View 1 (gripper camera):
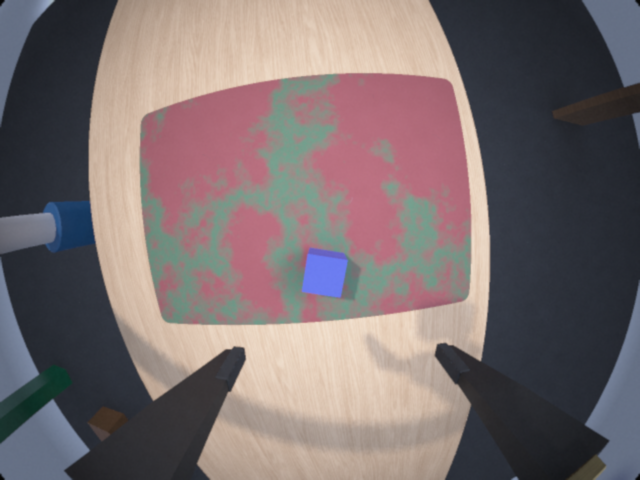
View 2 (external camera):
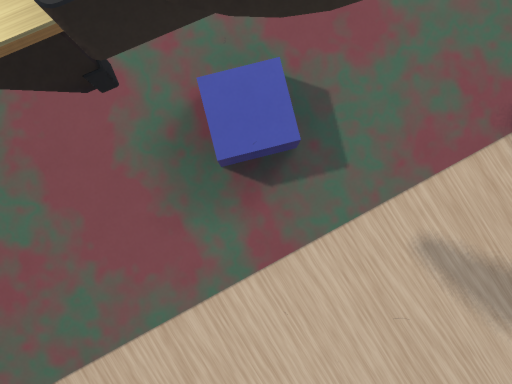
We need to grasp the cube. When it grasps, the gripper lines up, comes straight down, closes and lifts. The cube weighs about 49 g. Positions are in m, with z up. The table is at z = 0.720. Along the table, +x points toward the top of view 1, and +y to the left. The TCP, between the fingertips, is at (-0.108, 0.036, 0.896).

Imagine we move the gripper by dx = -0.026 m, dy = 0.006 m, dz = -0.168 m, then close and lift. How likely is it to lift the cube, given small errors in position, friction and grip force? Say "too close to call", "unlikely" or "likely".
unlikely
